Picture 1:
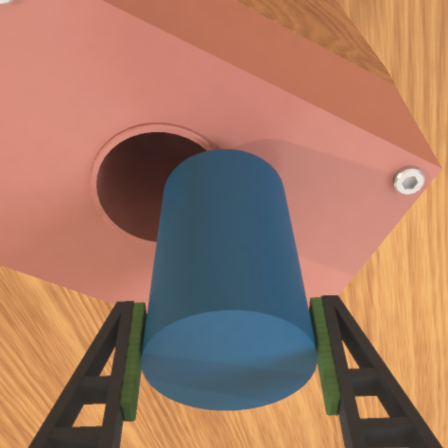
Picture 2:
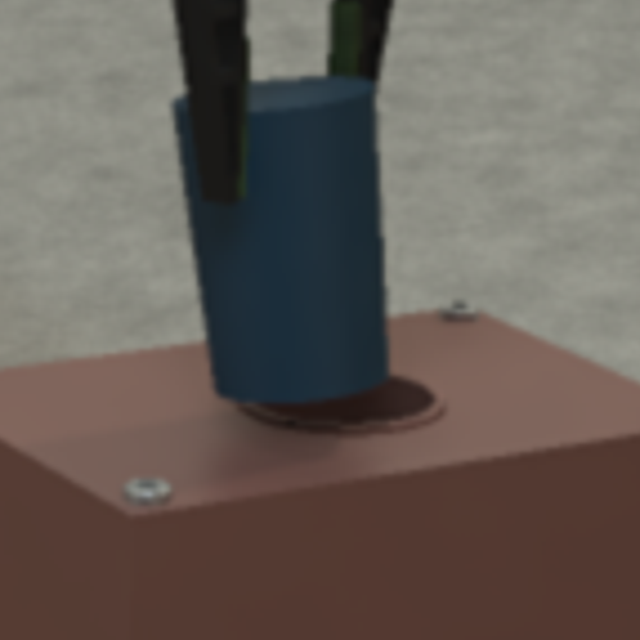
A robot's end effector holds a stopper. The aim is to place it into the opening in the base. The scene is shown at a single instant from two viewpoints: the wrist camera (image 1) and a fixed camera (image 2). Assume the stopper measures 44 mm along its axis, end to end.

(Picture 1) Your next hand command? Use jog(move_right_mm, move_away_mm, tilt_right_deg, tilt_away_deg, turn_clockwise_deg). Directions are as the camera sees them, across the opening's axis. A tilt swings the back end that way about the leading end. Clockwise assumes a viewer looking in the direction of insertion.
jog(-14.0, 2.6, -1, -8, 0)
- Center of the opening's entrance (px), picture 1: (161,190)
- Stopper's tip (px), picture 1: (224,198)
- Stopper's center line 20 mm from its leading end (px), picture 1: (226,265)
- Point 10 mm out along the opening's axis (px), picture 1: (158,215)
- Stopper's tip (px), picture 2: (302,382)
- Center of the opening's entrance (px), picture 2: (340,395)
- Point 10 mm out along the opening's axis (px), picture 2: (343,333)
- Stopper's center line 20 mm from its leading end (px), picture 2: (289,251)
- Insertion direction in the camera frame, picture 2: [-0.06, 0.95, 0.30]
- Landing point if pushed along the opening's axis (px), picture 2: (300,419)
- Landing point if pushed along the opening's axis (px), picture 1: (223,184)
